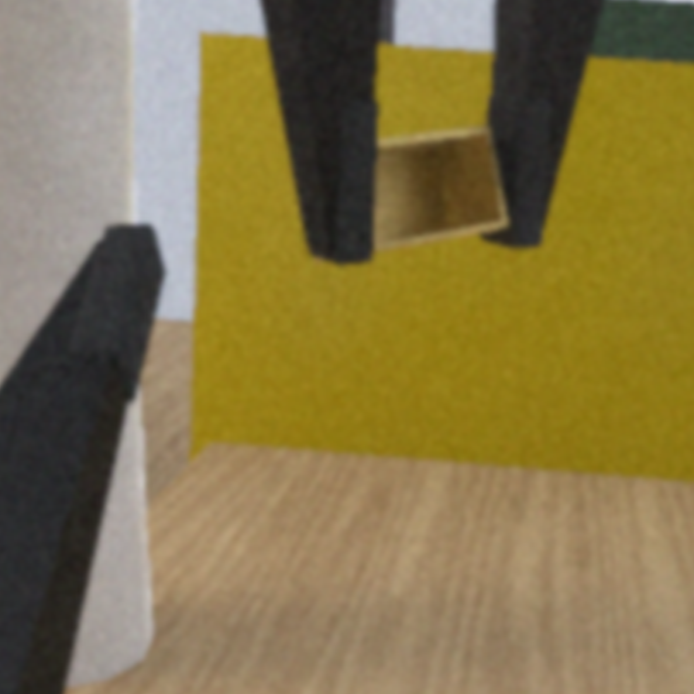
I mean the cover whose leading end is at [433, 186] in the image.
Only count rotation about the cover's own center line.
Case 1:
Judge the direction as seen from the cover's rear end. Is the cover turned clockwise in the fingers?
Yes
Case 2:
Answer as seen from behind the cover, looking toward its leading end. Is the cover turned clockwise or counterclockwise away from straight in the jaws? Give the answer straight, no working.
Clockwise
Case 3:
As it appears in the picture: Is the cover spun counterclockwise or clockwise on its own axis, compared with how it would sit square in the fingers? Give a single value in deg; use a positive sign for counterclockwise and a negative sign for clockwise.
4.5
